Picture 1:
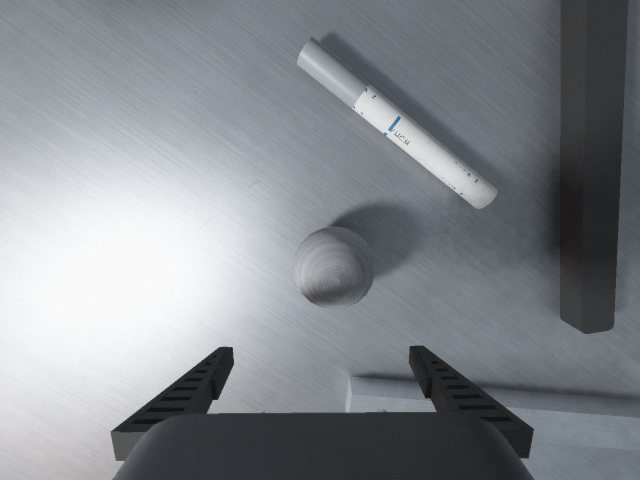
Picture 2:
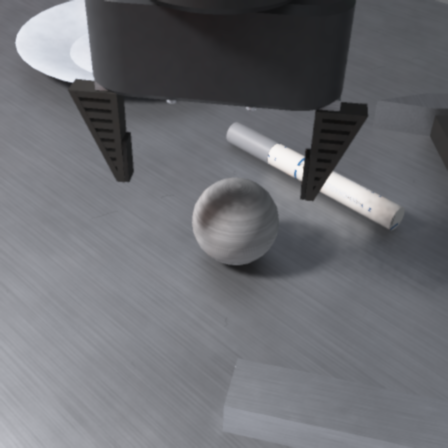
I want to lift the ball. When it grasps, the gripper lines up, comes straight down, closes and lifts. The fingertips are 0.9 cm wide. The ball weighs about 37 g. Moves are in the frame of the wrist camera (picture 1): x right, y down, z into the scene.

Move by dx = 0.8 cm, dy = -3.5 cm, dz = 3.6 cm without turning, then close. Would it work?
Yes

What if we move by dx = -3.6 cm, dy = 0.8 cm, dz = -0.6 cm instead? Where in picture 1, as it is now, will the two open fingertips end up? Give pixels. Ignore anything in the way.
(151, 378) and (334, 377)

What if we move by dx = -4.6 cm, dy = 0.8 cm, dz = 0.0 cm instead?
(138, 372) and (313, 371)

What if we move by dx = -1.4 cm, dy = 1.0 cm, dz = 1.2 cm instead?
(212, 365) and (374, 364)
